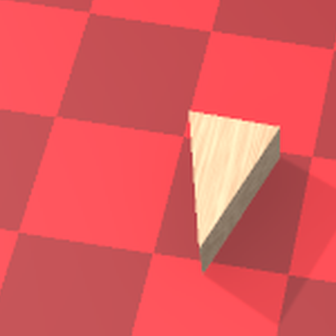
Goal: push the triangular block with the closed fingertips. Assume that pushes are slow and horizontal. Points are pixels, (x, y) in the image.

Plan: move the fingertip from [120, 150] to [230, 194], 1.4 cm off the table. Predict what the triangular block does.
It slides, and turns counterclockwise by about 40° (seen from above).
